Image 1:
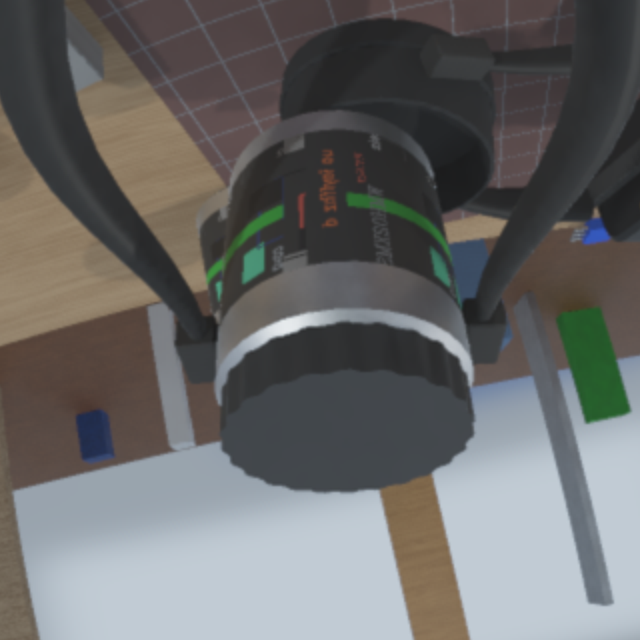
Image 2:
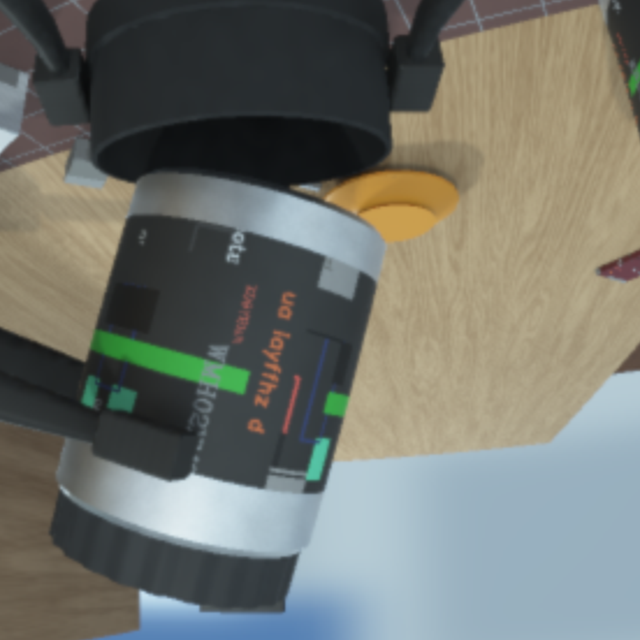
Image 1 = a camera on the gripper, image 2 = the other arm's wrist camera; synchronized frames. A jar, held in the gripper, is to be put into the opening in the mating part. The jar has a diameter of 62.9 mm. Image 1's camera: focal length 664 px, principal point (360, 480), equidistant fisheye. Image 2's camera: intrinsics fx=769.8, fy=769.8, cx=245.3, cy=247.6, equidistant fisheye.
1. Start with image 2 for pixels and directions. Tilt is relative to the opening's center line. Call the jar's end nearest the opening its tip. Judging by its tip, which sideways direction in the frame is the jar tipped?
Right

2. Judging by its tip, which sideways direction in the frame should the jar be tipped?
Left

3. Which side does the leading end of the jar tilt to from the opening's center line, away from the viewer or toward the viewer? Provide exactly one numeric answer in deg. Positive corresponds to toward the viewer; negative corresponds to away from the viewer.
-1

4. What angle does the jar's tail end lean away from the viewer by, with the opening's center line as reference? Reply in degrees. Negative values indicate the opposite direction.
-1

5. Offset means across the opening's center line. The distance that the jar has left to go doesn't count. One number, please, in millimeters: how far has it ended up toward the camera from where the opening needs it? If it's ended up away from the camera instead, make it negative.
-16.1 mm

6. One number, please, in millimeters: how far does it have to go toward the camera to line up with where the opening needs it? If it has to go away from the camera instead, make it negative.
+16.1 mm
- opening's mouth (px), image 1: (386, 168)
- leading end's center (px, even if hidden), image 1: (331, 189)
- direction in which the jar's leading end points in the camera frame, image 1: [-0.07, -0.91, 0.42]
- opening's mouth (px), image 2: (241, 159)
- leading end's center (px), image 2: (262, 210)
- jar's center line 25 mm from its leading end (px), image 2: (236, 308)
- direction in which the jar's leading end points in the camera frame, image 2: [0.25, -0.96, 0.15]
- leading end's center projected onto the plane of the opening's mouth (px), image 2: (261, 175)
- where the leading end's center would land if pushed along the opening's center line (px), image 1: (332, 167)
